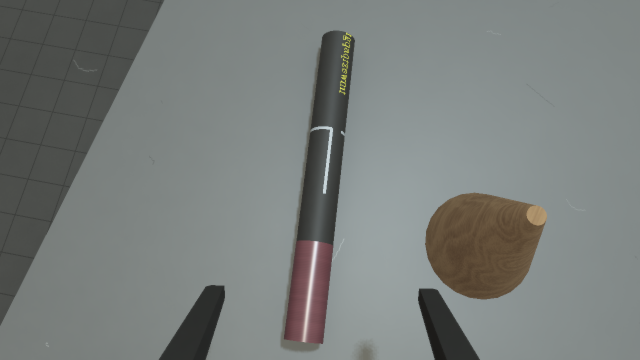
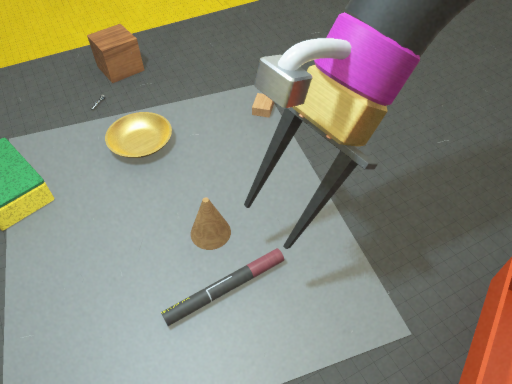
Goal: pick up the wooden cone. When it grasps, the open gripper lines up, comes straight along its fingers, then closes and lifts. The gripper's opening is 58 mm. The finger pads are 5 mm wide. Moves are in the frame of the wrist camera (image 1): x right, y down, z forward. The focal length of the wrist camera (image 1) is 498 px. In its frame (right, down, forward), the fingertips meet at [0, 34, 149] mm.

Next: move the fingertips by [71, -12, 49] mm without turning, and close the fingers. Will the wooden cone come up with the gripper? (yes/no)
yes

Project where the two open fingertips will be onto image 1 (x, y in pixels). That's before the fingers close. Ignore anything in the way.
[425, 233] and [571, 235]

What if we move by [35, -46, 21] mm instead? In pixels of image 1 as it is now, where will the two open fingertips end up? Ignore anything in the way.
[338, 142] and [508, 144]

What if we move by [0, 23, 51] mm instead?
[248, 320] and [393, 323]

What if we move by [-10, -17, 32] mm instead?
[213, 225] and [372, 228]

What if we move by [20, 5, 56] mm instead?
[298, 272] and [439, 274]

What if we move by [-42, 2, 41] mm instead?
[135, 271] and [287, 273]

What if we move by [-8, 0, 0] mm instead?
[198, 291] and [392, 293]

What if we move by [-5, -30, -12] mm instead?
[199, 191] and [409, 194]
